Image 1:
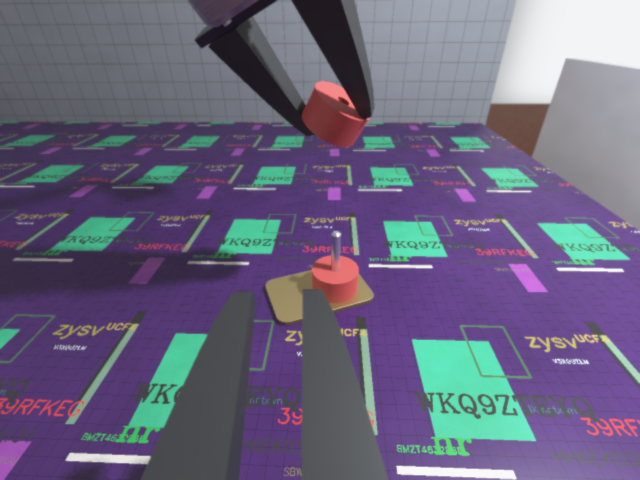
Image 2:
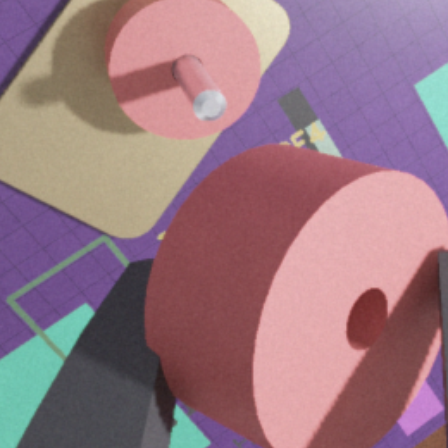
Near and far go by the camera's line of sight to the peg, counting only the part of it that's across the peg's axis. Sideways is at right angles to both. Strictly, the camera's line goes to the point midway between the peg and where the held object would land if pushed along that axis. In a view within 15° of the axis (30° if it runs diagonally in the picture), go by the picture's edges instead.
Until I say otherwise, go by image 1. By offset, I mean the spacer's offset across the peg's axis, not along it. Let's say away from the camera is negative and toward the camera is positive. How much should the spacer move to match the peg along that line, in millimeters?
+2.1 mm

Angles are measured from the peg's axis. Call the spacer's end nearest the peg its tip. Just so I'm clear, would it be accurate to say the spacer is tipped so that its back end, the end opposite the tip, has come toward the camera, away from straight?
Yes

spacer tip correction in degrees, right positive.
27

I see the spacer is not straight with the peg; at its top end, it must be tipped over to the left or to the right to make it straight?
It must be tipped to the left.

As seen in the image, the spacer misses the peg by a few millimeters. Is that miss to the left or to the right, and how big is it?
To the left, 6.6 mm
